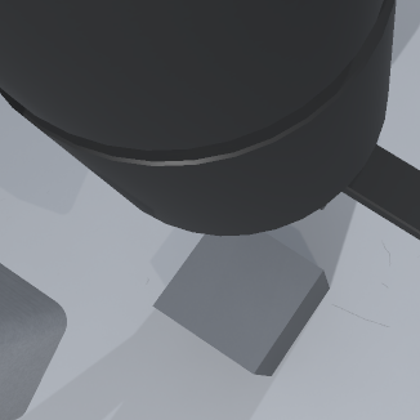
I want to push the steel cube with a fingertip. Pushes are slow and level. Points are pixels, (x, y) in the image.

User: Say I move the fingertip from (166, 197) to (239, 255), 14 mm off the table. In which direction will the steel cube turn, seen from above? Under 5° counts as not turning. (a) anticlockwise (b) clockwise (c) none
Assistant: b
